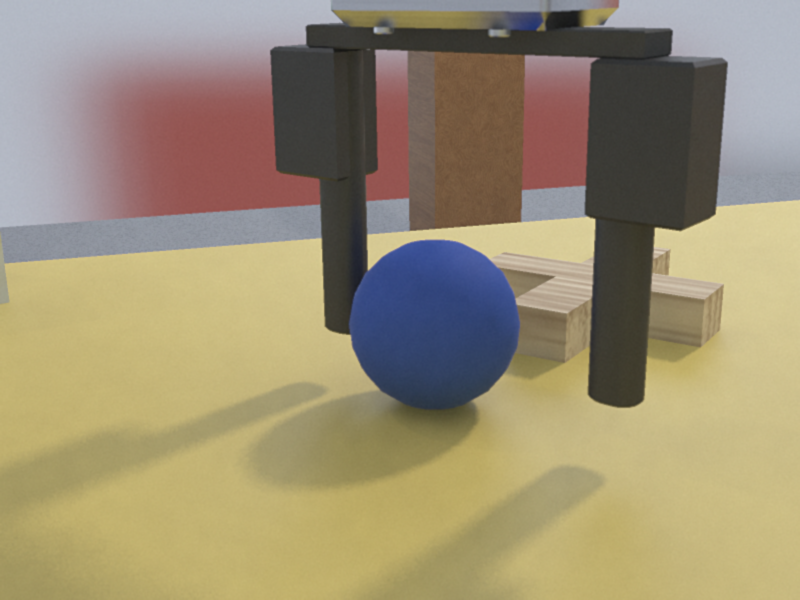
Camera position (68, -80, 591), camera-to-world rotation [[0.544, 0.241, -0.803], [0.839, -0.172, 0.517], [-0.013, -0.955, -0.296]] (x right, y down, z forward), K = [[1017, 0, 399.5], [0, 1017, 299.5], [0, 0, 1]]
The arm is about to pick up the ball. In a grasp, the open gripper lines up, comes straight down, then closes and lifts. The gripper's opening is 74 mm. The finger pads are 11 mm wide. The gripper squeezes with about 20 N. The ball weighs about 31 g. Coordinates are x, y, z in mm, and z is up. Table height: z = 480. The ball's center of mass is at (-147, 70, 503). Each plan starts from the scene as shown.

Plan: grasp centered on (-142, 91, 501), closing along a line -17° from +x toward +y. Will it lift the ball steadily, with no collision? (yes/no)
no

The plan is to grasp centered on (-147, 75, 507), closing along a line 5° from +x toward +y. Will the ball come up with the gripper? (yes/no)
yes

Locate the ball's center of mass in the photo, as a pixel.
(434, 324)

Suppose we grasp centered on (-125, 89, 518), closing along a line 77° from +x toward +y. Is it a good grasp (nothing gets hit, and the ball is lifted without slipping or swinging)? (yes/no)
no

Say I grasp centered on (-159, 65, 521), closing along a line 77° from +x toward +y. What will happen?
It slips out as the fingers close.

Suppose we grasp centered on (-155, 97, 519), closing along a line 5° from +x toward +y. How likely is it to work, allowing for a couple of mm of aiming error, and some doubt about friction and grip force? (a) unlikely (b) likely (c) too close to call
a

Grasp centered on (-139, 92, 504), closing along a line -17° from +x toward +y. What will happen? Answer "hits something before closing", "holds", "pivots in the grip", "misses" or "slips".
slips

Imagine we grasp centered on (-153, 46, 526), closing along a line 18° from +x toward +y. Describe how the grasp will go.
The fingers miss it, and close on air.
